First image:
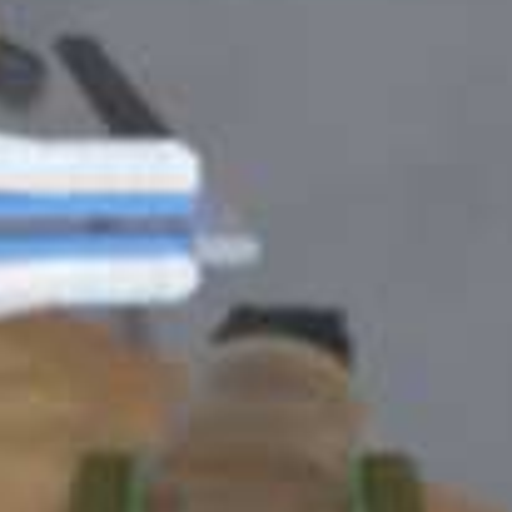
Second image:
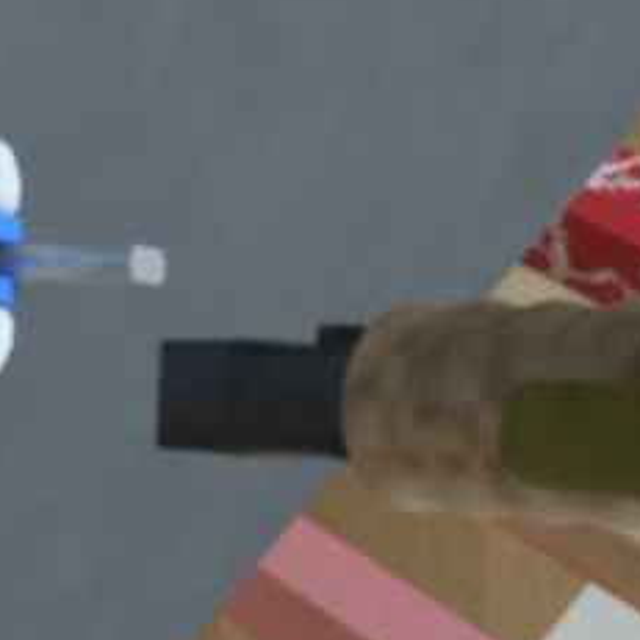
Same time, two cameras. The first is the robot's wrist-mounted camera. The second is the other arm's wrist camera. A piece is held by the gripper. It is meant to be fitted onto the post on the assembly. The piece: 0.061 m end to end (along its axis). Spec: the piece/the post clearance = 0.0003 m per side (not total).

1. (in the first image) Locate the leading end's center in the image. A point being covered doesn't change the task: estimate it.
(287, 341)

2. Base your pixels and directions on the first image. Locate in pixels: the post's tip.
(228, 251)

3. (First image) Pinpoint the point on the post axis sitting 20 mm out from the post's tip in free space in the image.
(268, 304)

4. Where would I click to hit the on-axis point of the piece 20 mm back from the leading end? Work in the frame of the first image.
(269, 404)

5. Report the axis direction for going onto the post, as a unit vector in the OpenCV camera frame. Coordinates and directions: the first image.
[-0.23, -0.41, 0.88]

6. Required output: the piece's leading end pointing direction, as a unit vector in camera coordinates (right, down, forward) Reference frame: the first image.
[0.11, -0.41, 0.90]

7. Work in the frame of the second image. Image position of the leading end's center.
(208, 396)

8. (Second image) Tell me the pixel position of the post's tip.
(148, 265)

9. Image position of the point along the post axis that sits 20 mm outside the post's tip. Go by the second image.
(390, 267)

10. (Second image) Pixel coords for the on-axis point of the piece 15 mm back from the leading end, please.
(356, 403)

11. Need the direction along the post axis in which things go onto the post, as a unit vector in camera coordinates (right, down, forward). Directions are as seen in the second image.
[-0.88, -0.05, 0.48]

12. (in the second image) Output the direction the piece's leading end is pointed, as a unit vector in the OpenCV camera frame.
[-0.67, -0.04, 0.74]

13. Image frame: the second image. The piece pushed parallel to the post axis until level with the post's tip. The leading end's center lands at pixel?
(171, 394)

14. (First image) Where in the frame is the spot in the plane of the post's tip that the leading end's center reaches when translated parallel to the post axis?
(280, 332)

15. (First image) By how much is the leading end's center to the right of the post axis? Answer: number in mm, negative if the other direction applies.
6.3

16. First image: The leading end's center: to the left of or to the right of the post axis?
right

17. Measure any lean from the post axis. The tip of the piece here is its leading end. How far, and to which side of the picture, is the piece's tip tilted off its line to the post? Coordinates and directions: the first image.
19° to the right

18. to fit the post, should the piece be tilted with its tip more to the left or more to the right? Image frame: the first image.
left

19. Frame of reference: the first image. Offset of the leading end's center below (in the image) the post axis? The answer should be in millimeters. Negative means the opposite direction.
10.4

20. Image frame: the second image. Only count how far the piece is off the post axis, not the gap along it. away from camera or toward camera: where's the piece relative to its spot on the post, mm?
away from camera, 6.0 mm

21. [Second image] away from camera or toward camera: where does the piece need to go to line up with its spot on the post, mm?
toward camera, 6.0 mm
